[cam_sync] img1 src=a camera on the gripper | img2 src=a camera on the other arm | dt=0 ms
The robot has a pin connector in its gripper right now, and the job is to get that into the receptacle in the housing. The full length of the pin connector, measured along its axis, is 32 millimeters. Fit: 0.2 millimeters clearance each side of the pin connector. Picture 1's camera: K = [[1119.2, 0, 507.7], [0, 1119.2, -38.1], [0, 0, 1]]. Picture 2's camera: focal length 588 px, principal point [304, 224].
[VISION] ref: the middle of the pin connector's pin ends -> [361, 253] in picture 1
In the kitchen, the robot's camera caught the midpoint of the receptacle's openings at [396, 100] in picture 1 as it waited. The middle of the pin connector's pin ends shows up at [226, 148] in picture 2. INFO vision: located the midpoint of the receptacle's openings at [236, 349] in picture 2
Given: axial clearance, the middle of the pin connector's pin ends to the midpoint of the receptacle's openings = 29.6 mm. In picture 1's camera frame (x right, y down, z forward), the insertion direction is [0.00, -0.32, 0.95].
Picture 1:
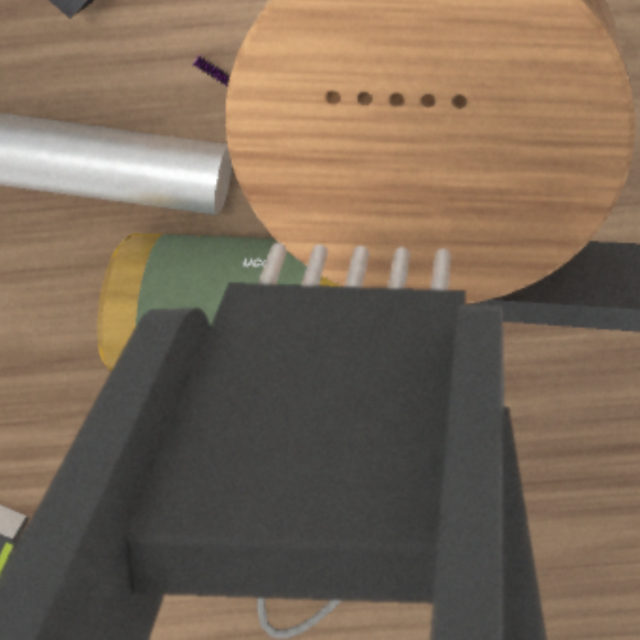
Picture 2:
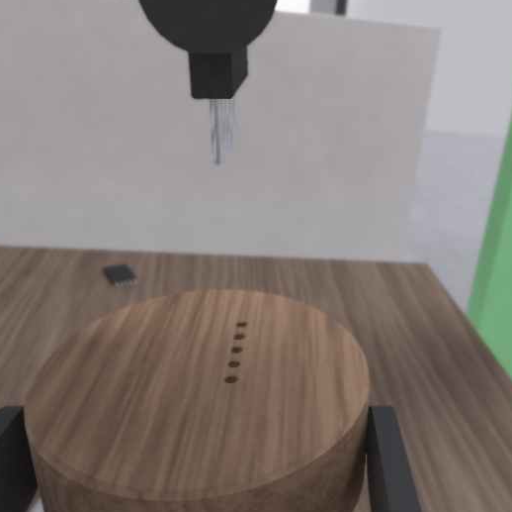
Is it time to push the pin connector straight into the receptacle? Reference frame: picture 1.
Yes. It's lined up and straight, so guide it straight in.
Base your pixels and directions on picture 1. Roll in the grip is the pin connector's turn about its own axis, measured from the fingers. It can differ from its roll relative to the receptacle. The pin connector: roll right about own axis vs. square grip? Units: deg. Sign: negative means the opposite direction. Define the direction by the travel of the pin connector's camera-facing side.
+3
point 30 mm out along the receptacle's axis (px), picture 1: [361, 255]
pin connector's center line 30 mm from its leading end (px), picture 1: [294, 538]
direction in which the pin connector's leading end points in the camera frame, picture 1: [0.01, -0.32, 0.95]
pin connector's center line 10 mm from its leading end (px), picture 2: [222, 67]
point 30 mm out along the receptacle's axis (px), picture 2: [226, 145]
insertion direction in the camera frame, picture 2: [0.00, 0.93, 0.37]
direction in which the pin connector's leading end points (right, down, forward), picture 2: [0.00, 0.93, 0.36]
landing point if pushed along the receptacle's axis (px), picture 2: [236, 348]
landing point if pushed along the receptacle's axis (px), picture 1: [395, 100]
